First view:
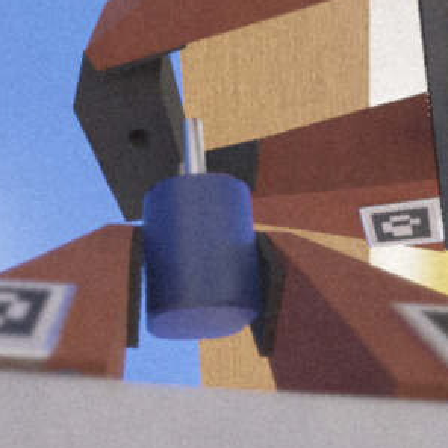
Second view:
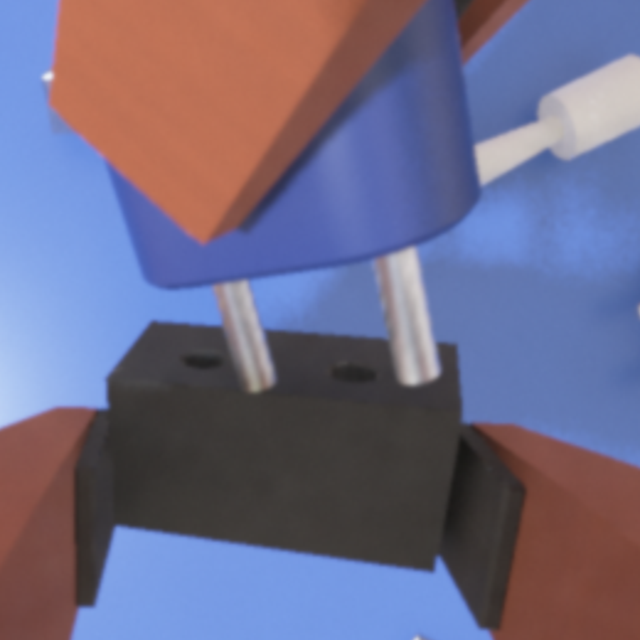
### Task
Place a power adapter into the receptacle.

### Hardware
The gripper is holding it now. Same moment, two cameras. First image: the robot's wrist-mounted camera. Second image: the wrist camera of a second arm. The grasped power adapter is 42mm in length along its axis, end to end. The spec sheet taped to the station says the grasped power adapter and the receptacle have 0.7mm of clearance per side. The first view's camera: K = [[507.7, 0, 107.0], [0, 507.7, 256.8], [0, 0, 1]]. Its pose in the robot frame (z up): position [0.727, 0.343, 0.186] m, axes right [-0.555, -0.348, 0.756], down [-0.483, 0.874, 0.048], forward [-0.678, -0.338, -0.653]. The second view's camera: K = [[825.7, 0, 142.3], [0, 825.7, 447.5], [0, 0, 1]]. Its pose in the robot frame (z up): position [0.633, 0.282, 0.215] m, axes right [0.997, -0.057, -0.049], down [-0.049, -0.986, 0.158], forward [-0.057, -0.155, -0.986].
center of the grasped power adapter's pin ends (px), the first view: [186, 145]
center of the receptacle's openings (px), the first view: [149, 167]
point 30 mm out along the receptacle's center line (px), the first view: [143, 264]
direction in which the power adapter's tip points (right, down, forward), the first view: [-0.01, -0.95, 0.32]
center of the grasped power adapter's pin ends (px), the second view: [334, 383]
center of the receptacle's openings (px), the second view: [277, 364]
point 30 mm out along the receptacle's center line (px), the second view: [290, 112]
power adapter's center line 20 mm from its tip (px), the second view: [291, 207]
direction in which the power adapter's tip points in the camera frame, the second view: [0.31, 0.86, 0.39]
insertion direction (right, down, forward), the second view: [0.03, 0.87, 0.49]
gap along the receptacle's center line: 3.3 mm
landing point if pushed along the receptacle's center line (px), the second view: [332, 409]
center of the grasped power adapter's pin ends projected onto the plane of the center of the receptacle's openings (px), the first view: [186, 135]
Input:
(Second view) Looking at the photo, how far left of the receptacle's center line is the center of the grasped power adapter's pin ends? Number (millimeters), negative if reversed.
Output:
-6.8
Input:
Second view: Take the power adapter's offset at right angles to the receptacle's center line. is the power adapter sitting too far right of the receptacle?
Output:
yes
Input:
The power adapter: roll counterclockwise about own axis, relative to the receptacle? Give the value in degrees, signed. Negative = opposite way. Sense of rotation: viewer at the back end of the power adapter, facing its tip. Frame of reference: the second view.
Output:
-16.6
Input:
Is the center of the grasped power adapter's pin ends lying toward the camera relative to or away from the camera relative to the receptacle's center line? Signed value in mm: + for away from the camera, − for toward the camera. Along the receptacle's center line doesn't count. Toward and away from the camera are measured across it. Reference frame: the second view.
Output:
-11.9
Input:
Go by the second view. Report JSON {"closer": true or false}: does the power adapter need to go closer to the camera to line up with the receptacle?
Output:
{"closer": false}
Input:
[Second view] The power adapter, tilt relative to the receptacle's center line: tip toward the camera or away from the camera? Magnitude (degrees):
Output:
toward, 1.3°
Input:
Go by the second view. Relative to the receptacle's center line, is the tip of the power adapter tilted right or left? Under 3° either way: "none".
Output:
right
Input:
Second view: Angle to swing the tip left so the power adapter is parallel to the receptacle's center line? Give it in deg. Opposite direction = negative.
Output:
17.0
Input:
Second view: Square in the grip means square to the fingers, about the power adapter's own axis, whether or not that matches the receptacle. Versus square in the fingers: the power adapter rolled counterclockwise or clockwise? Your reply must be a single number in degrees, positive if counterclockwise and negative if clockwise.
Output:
-0.7
